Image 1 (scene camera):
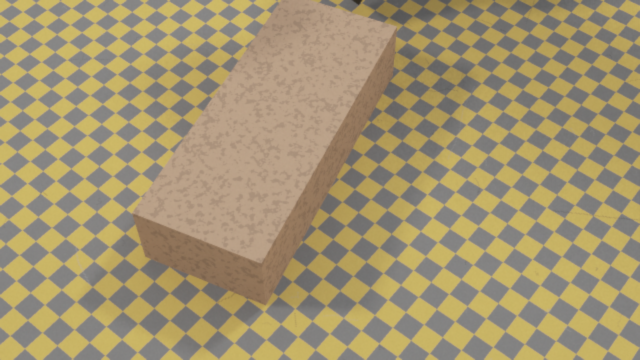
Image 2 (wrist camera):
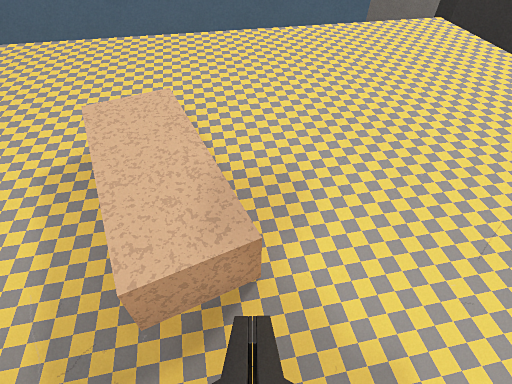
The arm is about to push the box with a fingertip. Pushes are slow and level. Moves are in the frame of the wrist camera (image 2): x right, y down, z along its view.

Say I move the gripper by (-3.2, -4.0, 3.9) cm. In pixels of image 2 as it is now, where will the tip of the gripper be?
(189, 221)

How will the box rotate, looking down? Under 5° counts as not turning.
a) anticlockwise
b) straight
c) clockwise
b

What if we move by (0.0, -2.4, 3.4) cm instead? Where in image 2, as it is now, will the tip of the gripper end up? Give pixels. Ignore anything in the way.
(253, 254)

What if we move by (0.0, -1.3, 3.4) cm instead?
(253, 277)
